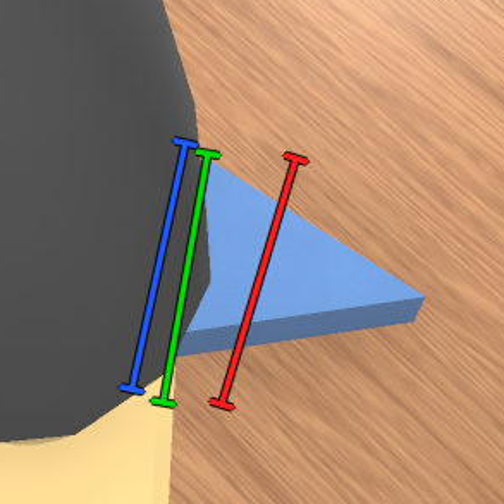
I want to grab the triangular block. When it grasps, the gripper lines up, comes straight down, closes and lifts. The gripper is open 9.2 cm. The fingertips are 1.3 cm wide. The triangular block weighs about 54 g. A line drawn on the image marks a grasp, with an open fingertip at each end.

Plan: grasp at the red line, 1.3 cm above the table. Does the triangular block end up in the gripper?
Yes.
